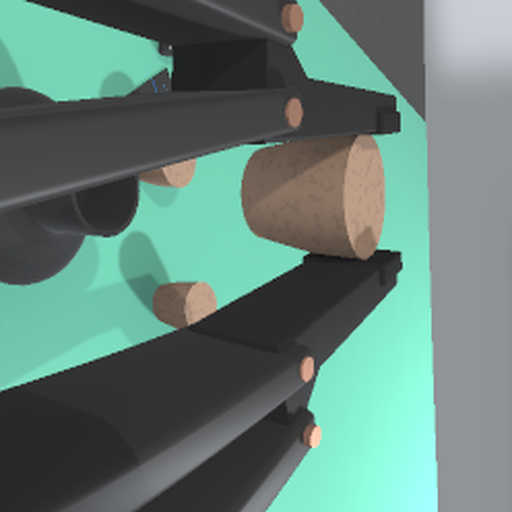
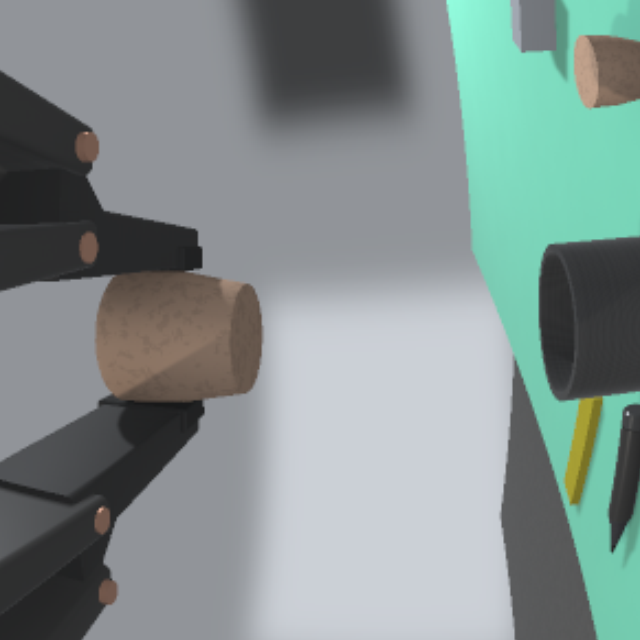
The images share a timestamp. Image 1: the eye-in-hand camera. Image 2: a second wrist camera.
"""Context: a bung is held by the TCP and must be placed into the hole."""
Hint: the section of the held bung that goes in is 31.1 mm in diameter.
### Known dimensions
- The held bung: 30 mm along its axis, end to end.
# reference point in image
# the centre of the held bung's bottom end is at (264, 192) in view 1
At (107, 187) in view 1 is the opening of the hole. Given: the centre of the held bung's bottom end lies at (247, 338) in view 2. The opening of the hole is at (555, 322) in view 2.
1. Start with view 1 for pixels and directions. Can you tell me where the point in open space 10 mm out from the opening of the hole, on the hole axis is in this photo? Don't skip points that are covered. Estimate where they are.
(125, 187)
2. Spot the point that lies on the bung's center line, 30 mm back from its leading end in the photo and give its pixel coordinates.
(365, 195)
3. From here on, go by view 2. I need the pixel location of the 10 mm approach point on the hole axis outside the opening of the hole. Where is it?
(513, 326)
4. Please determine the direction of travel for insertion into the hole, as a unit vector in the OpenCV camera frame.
[0.95, -0.08, -0.29]
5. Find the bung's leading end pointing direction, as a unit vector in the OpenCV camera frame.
[0.96, -0.03, -0.29]
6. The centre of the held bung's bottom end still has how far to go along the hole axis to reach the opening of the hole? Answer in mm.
70.2 mm
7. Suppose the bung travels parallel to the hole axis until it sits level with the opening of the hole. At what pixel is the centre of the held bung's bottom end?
(560, 318)
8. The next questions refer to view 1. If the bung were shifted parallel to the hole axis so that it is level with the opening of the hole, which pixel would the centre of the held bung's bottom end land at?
(99, 193)
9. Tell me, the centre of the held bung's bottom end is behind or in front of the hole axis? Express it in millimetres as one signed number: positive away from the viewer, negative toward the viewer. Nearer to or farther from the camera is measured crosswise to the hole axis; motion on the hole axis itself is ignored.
-4.1
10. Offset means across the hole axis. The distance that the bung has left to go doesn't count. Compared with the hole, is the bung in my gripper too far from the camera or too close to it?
It's too close to the camera.
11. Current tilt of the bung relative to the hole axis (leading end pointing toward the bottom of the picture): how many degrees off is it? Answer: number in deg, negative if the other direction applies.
-3
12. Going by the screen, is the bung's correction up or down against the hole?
The correction is up on the screen.
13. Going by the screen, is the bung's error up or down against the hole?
The error is down on the screen.
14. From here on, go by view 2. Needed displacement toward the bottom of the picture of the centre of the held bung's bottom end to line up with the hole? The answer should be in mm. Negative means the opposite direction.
+0.8
